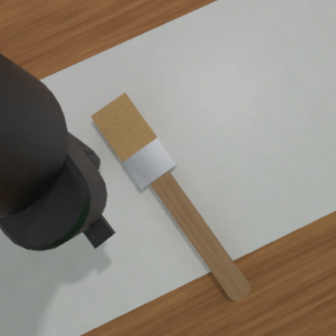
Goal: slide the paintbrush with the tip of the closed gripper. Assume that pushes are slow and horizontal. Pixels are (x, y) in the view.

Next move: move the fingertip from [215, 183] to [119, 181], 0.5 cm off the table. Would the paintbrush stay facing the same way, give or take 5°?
Yes.
